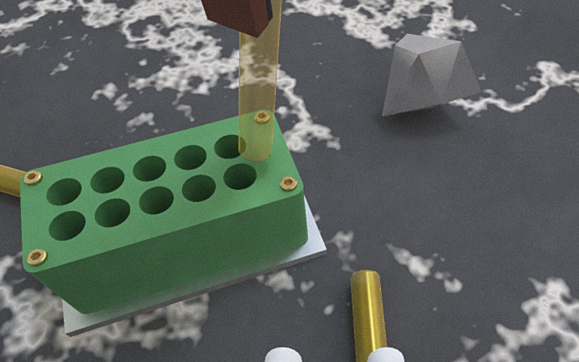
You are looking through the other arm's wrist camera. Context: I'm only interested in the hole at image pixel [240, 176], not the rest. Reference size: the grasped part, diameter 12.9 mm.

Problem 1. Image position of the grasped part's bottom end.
[255, 152]

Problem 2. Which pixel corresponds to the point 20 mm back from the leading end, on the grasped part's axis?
[256, 108]

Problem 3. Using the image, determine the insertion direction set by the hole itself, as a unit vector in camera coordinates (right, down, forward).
[0.00, 0.51, 0.86]

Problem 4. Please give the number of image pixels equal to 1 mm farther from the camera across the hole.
2.0

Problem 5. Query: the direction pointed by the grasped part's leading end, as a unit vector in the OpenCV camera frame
[-0.15, 0.69, 0.71]

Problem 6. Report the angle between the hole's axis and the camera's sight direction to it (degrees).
39

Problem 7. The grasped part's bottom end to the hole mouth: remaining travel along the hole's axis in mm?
6.8 mm

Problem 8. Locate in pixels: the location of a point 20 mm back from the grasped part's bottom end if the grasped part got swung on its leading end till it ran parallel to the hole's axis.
[246, 116]

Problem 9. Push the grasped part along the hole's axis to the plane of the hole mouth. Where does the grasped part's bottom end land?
[257, 164]

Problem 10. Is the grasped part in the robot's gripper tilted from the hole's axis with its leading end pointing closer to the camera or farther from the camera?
closer

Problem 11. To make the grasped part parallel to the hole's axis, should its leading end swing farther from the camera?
yes

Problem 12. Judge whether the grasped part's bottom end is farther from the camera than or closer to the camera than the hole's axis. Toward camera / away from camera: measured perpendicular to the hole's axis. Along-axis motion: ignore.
farther

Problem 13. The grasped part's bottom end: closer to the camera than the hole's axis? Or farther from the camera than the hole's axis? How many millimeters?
4.2 mm farther

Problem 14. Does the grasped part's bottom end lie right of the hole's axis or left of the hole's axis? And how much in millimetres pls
8.1 mm right

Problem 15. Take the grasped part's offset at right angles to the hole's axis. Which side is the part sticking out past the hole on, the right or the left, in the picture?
right
